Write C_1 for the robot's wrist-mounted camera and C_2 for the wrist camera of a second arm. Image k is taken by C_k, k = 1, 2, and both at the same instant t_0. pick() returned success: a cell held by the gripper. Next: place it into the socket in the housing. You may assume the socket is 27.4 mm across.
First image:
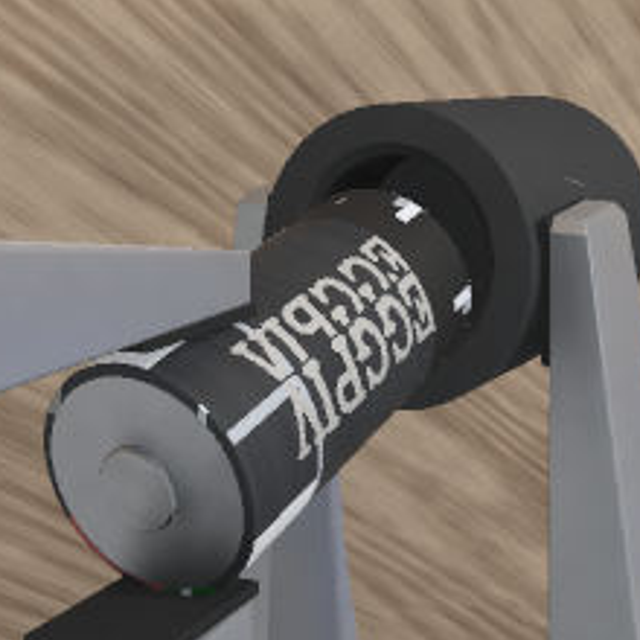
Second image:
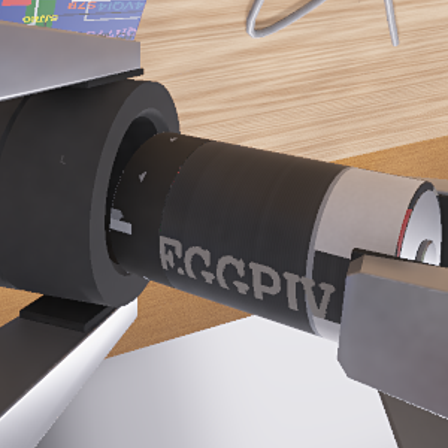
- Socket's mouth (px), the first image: [390, 256]
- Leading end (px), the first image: [382, 280]
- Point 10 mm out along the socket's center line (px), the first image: [352, 266]
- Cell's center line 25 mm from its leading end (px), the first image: [280, 367]
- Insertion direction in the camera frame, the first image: [0.43, 0.00, 0.90]
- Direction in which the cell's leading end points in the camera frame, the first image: [0.42, -0.27, 0.87]
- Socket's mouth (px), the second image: [142, 189]
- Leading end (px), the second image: [156, 201]
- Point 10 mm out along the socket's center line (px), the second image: [191, 195]
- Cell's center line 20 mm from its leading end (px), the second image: [248, 225]
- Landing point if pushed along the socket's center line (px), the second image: [136, 199]
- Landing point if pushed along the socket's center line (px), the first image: [397, 276]
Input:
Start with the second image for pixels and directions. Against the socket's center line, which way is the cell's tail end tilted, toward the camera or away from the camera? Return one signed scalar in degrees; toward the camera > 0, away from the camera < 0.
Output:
14
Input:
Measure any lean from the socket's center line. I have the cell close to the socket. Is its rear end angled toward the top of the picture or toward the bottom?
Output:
Bottom
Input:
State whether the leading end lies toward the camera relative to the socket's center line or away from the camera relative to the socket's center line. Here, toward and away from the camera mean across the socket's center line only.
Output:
Toward
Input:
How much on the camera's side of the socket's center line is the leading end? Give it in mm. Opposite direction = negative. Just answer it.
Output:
2.0
